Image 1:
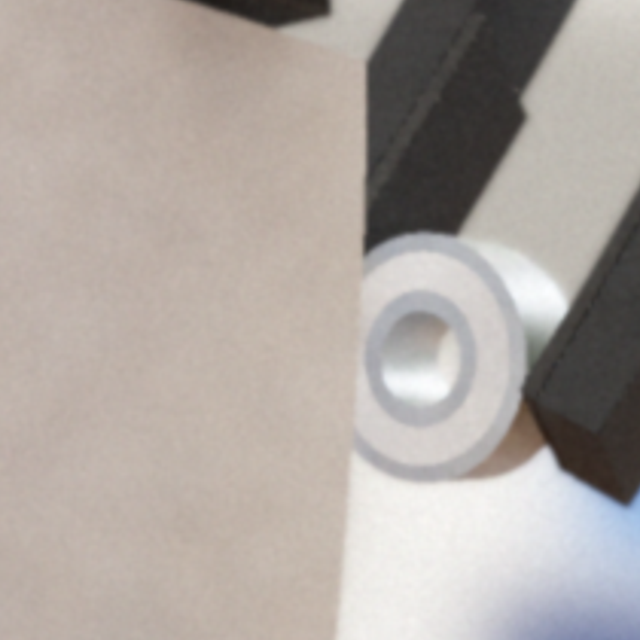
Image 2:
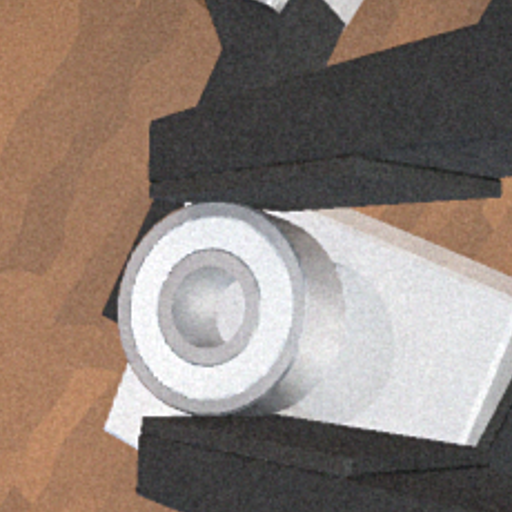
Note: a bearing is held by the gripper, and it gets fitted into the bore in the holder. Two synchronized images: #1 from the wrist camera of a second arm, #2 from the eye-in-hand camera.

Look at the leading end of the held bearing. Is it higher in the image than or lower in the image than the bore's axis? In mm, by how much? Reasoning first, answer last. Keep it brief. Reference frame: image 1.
Leading end at (419, 358), bore at (184, 387)
Gap along the axis ≈ 27.1 mm
Pushed straight in, it lands at (236, 345)
Its miss has a component of 44.9 px toward the top of the picture
Scale that way ≈ 13.8 px/mm
Offset = 44.9 / 13.8 = 3.3 mm
=> 3.3 mm higher
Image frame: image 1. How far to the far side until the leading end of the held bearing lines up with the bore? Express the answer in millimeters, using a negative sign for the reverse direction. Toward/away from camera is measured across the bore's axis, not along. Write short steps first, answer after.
Image 1: leading end at (419, 358), bore at (184, 387)
Image 2: leading end at (250, 315), bore at (315, 344)
Let g be the gap along the axis, d the offset away from image 1's camera, and s the offset downward in image 1
s ≈ -3.3 mm
In image 1 it looks 20.4 mm out along the axis: 0.62 g - 0.79 d - 0.02 s = 20.4
In image 2 it looks -3.0 mm across the axis (down is positive): 0.92 d - 0.39 s = -3.0
Solving: g = 26.9 mm, d = -4.7 mm
=> 4.7
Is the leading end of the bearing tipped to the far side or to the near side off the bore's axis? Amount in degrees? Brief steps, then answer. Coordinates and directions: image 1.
Leading end at (419, 358)
10 mm back along its center line: (478, 362)
If it were straight, that would be at (472, 362)
The difference has a component of 5.7 px to the near side
At about 9.57 px/mm, that's 5.7 / 9.57 = 0.6 mm
Its tail end leans asin(0.6 / 10) = 3° that way, so its leading end points to the far side
=> 3° to the far side
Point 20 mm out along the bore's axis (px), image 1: (329, 392)
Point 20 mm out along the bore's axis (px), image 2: (241, 343)
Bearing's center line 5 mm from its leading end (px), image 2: (228, 311)
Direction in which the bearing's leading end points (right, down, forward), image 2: [0.57, 0.04, 0.82]
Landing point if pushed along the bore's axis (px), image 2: (350, 322)
